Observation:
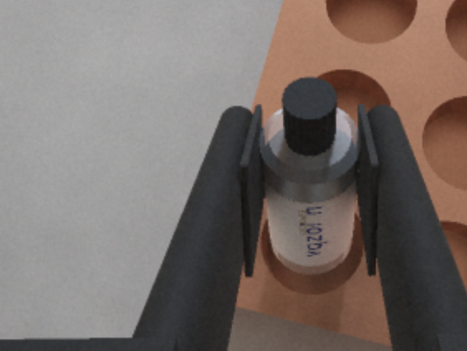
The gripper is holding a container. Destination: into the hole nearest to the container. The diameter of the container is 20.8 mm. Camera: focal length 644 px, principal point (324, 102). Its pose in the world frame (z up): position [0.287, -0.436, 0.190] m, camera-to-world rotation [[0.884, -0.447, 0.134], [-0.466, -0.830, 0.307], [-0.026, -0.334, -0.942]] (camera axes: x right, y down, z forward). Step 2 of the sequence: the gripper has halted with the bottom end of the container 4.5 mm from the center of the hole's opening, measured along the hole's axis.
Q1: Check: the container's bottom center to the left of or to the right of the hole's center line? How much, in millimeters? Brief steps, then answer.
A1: Bottom at (311, 239), hole at (312, 240)
Gap along the axis ≈ 4.5 mm
Pushed straight in, it lands at (312, 241)
Its miss has a component of 0.3 px to the left
Scale that way ≈ 3.79 px/mm
Offset = 0.3 / 3.79 = 0.1 mm
Final answer: 0.1 mm left

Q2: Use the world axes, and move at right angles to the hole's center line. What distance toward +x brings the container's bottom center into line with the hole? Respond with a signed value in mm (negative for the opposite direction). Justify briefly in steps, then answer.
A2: Move to the right ≈ 0.1 mm, along [0.88, -0.47, 0.00]
Move toward the bottom of the picture ≈ -0.2 mm, along [-0.47, -0.88, 0.00]
x: 0.1 × 0.88 + -0.2 × -0.47 = 0.2 mm
Final answer: +0.2

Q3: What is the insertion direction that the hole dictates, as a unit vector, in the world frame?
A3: [0.00, 0.00, -1.00]

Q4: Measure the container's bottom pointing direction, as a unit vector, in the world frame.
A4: [-0.18, -0.28, -0.94]

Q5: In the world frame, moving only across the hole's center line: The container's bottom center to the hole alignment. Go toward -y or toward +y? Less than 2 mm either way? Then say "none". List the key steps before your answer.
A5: Move to the right ≈ 0.1 mm, along [0.88, -0.47, 0.00]
Move toward the bottom of the picture ≈ -0.2 mm, along [-0.47, -0.88, 0.00]
y: 0.1 × -0.47 + -0.2 × -0.88 = 0.1 mm
Final answer: none

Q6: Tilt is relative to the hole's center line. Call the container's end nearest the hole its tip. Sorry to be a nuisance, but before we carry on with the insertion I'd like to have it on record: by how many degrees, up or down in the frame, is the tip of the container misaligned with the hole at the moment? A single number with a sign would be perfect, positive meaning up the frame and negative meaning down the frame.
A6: -19°

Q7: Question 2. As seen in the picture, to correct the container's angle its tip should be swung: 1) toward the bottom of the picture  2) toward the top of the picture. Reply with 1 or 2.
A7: 2

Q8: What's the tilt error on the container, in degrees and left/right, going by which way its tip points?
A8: 2° left

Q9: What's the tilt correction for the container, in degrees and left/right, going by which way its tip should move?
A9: 2° right
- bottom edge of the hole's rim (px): (312, 294)
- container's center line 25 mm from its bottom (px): (310, 188)
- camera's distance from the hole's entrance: 17.4 cm
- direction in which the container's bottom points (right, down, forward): [-0.01, 0.63, 0.78]
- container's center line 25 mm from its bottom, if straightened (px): (306, 224)
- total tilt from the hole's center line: 19°
